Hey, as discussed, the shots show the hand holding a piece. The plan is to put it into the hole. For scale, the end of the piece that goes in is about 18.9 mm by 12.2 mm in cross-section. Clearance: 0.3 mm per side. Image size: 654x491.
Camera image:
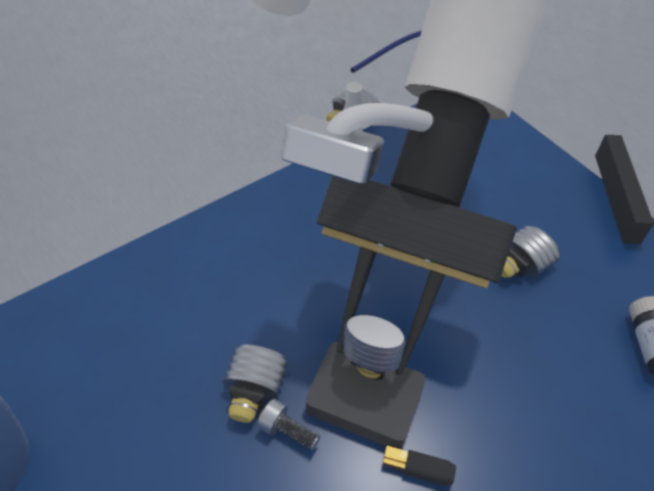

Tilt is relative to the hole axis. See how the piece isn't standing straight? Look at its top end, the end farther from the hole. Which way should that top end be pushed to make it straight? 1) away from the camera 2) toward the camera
2
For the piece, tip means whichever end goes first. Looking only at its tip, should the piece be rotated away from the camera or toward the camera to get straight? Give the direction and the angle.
Away from the camera, 2.3°
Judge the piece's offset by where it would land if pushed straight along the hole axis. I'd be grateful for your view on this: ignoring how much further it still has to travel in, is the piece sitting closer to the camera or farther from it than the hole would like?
closer
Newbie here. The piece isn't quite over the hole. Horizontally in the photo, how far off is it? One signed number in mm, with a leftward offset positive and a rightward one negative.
+1.7 mm
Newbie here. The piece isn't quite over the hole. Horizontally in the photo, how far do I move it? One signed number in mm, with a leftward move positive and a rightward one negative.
-1.7 mm
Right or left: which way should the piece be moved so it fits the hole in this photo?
right
